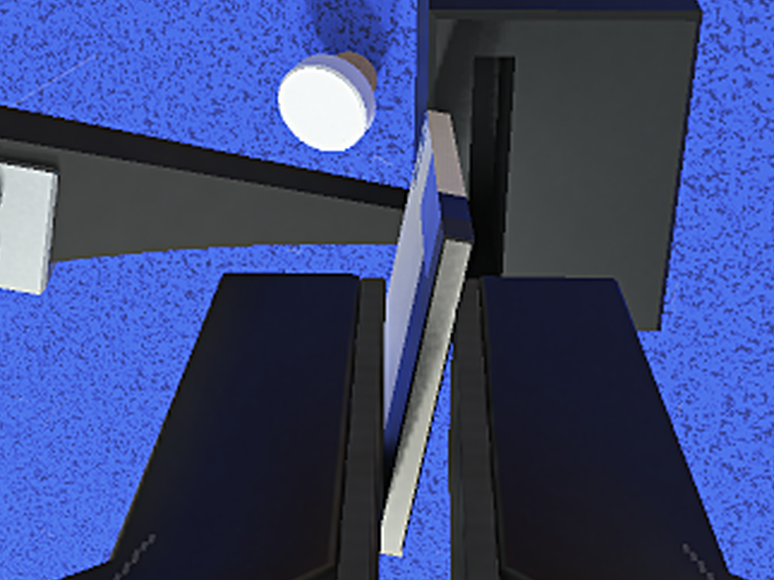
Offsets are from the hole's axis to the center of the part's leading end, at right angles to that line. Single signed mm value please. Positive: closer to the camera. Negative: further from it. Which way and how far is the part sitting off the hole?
-2.9
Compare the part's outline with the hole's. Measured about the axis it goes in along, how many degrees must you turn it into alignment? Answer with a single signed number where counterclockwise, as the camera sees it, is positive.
+11.0 degrees
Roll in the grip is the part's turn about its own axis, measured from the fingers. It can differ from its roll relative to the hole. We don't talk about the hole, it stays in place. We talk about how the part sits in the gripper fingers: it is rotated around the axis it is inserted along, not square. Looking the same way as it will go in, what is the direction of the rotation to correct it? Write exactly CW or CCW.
CCW
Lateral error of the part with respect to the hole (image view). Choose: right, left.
Left
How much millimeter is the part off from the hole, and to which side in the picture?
7.6 mm to the left
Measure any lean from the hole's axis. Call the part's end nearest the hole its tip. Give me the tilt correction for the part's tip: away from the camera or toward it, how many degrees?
Toward the camera, 12.3°
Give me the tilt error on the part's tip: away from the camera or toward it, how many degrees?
Away from the camera, 12.3°
